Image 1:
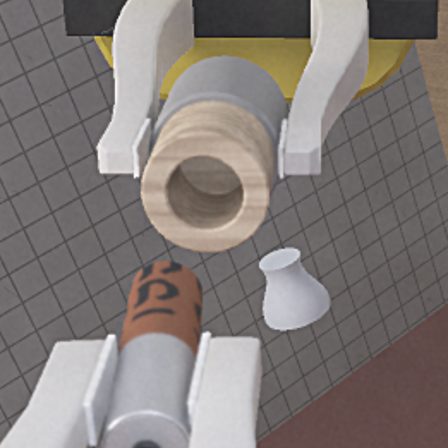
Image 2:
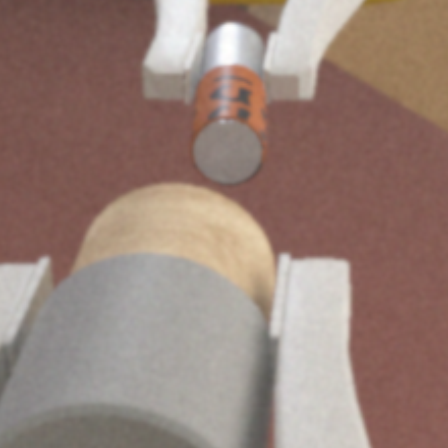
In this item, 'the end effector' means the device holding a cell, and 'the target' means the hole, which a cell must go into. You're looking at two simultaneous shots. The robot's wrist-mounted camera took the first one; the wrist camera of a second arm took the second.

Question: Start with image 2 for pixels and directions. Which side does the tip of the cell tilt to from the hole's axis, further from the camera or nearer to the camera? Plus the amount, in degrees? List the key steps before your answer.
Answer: Tip at (227, 152)
30 mm back along its center line: (232, 82)
If it were straight, that would be at (245, 79)
The difference has a component of 5.8 px further from the camera
At about 5.94 px/mm, that's 5.8 / 5.94 = 1.0 mm
Its tail end leans asin(1.0 / 30) = 2° that way, so its tip points nearer to the camera
Answer: 2 degrees nearer

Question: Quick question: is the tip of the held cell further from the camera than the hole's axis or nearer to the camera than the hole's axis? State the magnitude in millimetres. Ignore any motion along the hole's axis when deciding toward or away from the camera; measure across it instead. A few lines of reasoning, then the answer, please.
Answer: Image 2: tip at (227, 152), hole at (178, 270)
Image 1: tip at (166, 292), hole at (205, 194)
Let g be the gap along the axis, d the offset away from image 2's camera, and s the offset to the right in image 2
s ≈ 2.2 mm
In image 2 it looks 17.8 mm out along the axis: 0.47 g - 0.88 d + 0.01 s = 17.8
In image 1 it looks 15.4 mm out along the axis: 0.35 g + 0.77 d + 0.53 s = 15.4
Solving: g = 39.1 mm, d = 0.7 mm
Answer: 0.7 mm further

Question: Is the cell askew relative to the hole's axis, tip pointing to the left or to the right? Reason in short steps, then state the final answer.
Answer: Tip at (227, 152)
30 mm back along its center line: (232, 82)
If it were straight, that would be at (245, 79)
The difference has a component of 11.9 px to the left
At about 6.39 px/mm, that's 11.9 / 6.39 = 1.9 mm
Its tail end leans asin(1.9 / 30) = 4° that way, so its tip points to the right
Answer: right
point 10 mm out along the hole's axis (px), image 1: (199, 214)
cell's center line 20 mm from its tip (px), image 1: (158, 356)
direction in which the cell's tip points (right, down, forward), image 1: [-0.11, -0.45, 0.89]
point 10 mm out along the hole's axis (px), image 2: (188, 233)
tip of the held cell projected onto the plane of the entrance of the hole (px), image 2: (196, 281)
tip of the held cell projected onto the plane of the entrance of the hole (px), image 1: (194, 201)
